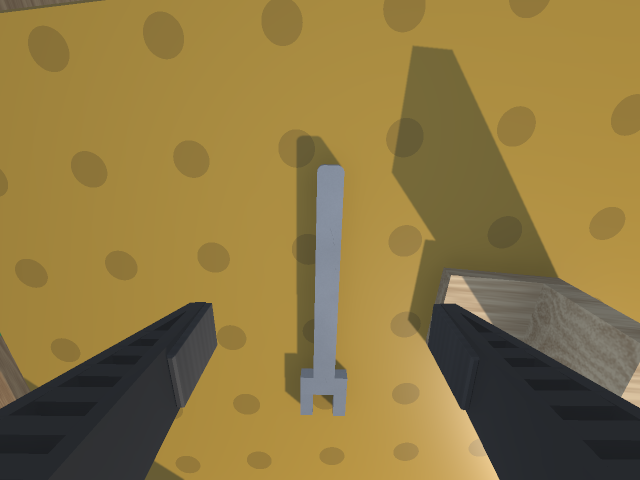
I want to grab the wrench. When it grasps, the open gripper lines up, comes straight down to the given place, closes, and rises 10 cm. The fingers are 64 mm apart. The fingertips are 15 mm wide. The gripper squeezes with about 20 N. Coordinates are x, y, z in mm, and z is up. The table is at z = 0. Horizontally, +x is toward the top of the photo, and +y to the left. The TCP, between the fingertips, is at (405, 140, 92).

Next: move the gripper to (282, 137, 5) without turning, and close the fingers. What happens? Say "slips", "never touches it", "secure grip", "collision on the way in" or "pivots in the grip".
secure grip
